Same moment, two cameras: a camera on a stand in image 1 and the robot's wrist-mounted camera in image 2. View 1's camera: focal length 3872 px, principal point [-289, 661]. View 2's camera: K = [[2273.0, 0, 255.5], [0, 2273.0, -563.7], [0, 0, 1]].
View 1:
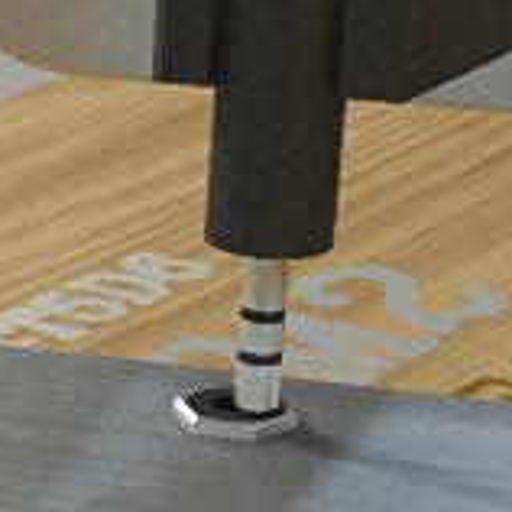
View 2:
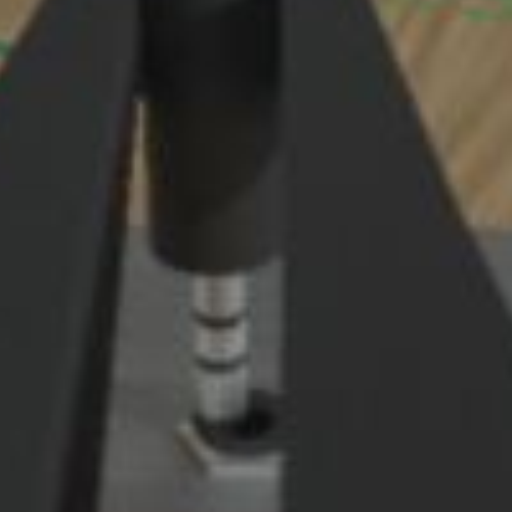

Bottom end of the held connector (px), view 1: [255, 409]
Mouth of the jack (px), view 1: [235, 404]
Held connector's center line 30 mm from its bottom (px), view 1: [284, 38]
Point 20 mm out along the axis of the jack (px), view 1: [250, 161]
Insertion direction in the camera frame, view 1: [0.00, 0.92, 0.40]
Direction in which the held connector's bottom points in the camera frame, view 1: [-0.02, 0.91, 0.40]
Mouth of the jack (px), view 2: [247, 422]
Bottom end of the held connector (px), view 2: [223, 411]
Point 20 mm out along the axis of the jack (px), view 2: [243, 170]
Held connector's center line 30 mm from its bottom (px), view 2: [211, 30]
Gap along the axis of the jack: 0 mm
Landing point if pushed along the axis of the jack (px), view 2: [223, 413]
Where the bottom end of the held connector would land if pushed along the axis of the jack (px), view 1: [255, 411]
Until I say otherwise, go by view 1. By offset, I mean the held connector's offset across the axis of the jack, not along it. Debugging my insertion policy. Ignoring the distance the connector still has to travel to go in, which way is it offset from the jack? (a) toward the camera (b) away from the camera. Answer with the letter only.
a
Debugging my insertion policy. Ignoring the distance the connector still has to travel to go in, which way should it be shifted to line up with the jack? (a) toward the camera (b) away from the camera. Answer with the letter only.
b
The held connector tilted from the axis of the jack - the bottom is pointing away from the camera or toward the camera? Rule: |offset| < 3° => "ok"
ok
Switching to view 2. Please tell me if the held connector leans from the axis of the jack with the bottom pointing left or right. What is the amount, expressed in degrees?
Right, 1°
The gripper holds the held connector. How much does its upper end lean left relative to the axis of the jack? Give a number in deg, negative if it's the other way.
+1
